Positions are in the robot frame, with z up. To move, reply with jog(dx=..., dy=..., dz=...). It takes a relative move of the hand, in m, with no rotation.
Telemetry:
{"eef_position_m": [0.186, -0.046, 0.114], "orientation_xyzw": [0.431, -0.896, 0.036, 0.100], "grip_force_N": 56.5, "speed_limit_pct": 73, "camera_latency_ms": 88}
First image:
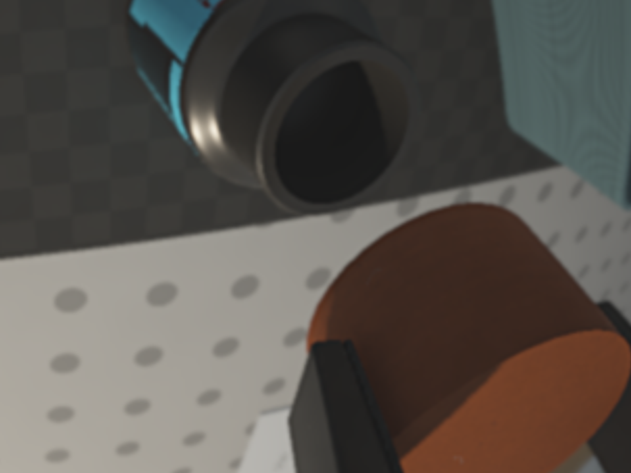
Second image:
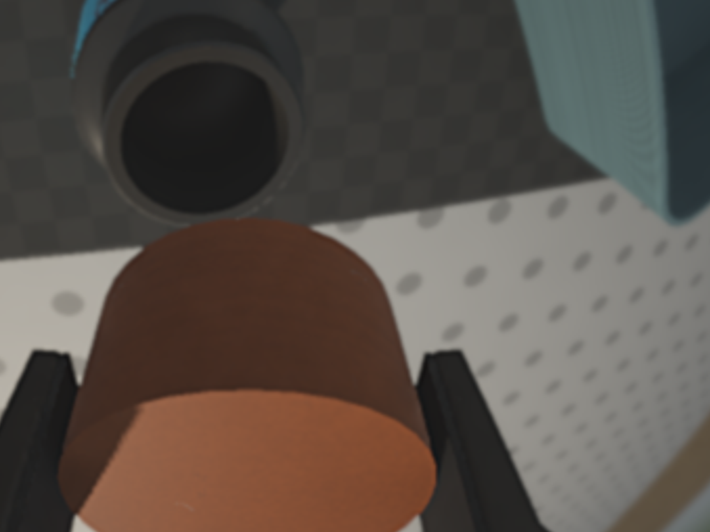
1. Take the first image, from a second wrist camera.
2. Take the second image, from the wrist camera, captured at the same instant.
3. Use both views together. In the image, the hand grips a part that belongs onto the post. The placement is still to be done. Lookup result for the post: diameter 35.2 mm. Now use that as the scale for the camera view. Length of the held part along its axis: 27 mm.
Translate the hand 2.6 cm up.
jog(dx=0.000, dy=0.000, dz=0.026)
